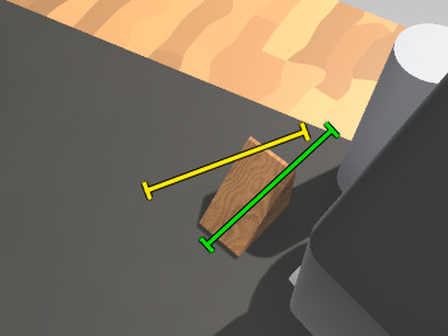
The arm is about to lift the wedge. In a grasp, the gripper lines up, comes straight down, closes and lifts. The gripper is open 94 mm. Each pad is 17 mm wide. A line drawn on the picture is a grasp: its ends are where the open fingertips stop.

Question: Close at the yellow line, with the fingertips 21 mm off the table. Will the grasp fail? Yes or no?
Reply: Yes
